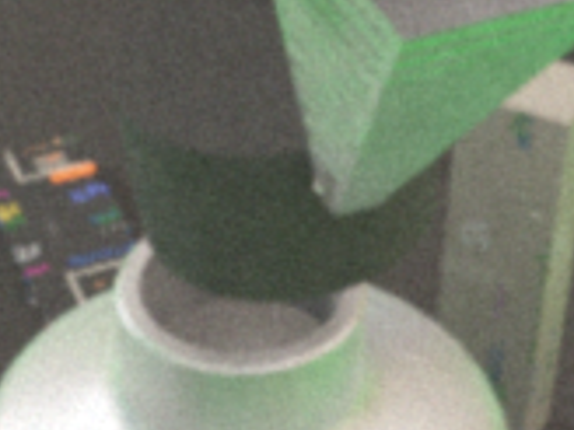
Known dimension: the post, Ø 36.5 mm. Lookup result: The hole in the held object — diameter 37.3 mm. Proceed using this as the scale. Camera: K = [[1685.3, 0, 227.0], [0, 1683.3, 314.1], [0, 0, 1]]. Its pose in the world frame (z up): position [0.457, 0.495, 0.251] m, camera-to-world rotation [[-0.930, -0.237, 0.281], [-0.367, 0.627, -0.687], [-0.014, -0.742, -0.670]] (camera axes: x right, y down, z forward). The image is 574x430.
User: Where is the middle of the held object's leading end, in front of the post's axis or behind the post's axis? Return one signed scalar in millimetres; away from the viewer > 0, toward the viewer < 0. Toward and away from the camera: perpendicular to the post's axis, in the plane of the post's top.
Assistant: -0.4

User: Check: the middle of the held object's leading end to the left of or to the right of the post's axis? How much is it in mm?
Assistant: Right, 6.7 mm

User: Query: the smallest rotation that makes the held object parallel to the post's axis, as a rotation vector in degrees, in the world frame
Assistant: [5, -5, 0]

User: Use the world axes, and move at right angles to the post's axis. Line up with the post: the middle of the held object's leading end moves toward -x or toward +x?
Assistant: +x

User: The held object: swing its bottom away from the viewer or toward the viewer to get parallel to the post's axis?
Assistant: Toward

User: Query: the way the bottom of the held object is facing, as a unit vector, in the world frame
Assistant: [-0.09, -0.08, -0.99]

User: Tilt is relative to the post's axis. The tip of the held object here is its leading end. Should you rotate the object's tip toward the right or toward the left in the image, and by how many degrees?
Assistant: Toward the left, 7°

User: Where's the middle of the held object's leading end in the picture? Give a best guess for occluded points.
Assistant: (288, 200)

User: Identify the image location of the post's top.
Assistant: (241, 282)

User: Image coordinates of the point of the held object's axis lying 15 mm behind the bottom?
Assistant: (276, 114)

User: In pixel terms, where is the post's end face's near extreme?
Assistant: (239, 366)

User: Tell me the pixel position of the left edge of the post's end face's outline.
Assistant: (120, 282)

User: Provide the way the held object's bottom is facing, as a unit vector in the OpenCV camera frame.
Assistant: [0.13, 0.71, 0.69]

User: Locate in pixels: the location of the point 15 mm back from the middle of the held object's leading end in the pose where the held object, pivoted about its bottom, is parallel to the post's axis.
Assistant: (289, 111)

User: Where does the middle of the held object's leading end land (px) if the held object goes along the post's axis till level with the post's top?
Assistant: (287, 284)
